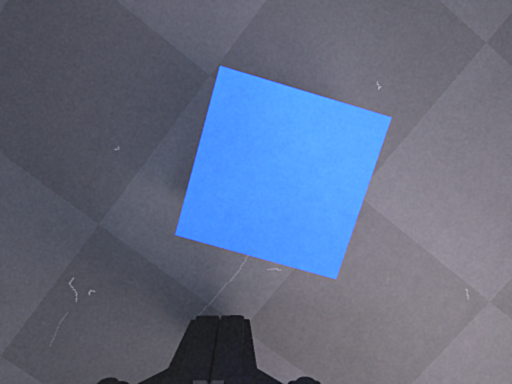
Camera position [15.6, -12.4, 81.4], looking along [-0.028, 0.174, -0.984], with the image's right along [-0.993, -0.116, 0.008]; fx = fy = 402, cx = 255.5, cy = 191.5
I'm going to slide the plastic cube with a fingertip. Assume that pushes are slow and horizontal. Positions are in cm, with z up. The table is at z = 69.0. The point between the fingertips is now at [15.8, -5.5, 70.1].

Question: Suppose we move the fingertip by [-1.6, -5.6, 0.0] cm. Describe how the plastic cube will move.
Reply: It slides, and turns counterclockwise by about 20° (seen from above).
